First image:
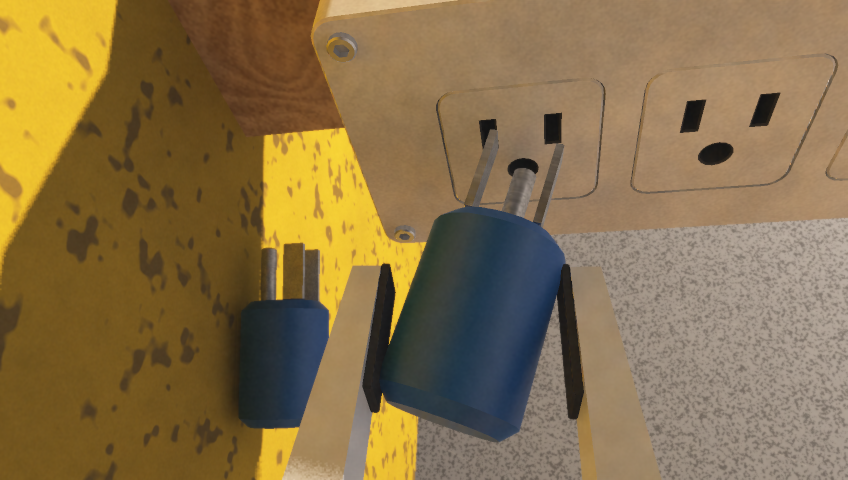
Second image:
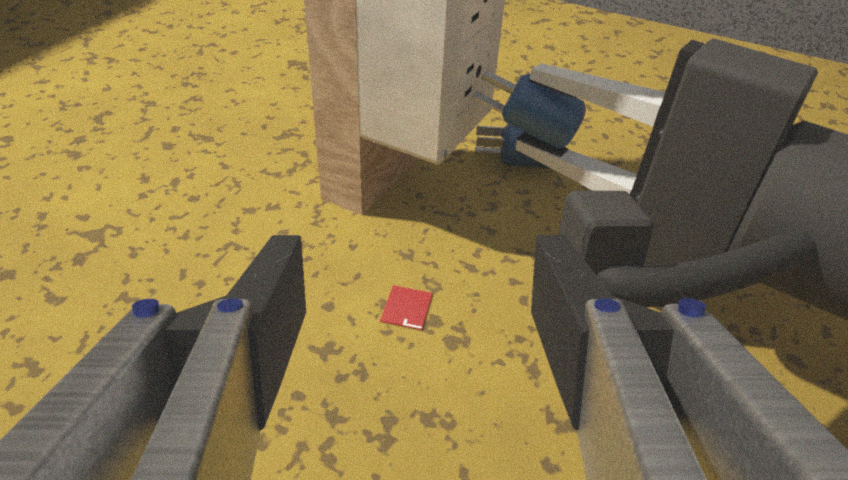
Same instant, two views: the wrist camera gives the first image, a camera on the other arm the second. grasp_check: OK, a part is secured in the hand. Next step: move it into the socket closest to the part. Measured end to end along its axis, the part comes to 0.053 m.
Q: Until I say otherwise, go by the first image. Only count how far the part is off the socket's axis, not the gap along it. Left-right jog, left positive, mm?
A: 1 mm
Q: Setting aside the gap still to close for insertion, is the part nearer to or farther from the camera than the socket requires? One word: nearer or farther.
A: nearer
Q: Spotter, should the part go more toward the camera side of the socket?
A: No
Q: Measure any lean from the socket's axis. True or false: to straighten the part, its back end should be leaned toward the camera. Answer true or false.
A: true
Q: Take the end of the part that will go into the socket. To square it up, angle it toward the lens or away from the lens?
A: Away from the lens
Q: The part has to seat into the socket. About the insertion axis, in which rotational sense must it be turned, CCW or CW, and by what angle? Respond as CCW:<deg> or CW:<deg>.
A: CCW:5
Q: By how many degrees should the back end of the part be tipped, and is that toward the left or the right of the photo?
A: 18°, toward the right.
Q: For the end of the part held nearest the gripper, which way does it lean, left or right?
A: left
